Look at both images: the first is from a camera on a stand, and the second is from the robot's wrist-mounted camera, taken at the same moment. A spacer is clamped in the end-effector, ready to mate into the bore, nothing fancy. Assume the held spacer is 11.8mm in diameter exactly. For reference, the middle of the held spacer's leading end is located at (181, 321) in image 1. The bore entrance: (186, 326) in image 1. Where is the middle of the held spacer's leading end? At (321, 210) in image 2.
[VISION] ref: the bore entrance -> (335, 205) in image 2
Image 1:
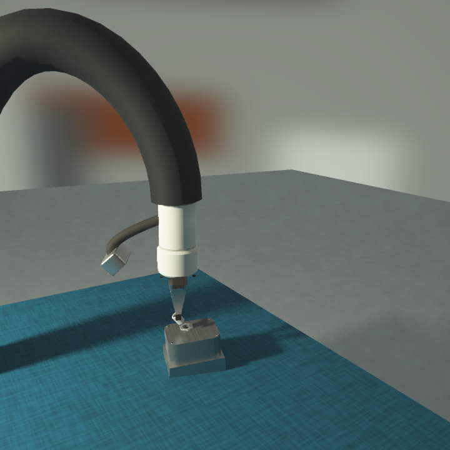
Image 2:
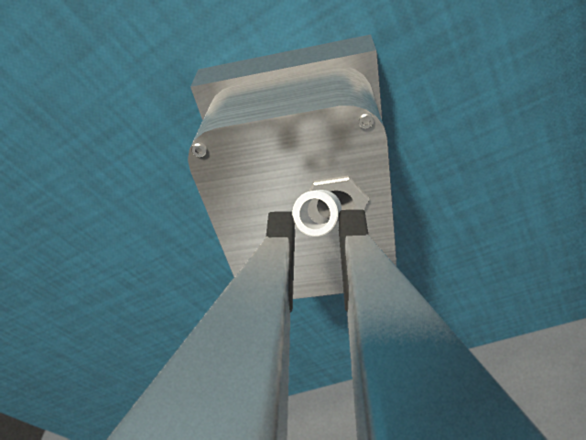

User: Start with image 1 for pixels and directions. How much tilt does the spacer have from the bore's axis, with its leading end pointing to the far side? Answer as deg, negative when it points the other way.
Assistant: 8

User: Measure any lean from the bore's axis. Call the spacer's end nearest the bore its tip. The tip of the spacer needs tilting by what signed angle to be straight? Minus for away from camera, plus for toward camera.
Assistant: +8°

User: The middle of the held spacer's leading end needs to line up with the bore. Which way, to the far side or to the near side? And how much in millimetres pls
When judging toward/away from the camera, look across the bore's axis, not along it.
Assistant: far side, 4.7 mm

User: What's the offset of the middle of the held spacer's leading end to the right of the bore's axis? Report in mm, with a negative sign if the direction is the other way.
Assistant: -7.1

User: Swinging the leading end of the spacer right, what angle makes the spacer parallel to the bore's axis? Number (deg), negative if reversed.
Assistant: -33

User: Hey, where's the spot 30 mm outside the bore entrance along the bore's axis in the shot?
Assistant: (185, 308)

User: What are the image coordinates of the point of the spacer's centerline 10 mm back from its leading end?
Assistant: (177, 317)

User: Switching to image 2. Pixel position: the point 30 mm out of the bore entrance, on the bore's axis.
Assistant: (341, 272)

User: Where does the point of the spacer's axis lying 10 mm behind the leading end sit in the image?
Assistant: (317, 212)

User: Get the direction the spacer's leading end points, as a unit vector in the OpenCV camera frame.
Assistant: [0.17, -0.08, 0.98]

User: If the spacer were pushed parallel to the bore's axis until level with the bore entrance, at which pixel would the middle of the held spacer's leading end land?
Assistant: (320, 187)

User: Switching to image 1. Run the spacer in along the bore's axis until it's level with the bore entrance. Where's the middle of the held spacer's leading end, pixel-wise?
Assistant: (181, 328)
